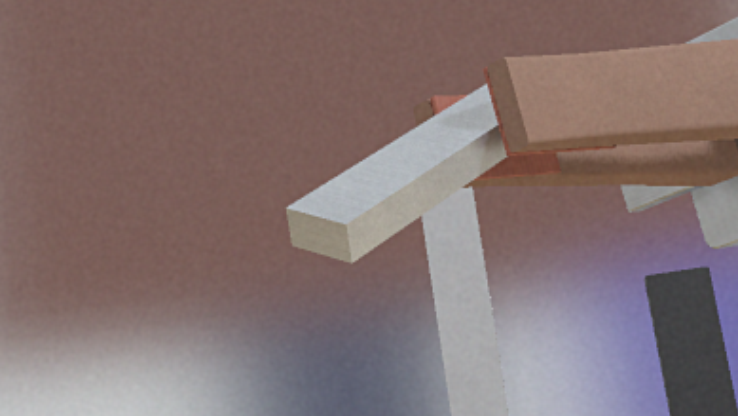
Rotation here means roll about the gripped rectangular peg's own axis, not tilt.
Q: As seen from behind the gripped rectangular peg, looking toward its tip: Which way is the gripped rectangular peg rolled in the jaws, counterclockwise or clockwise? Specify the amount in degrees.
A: counterclockwise, 31°
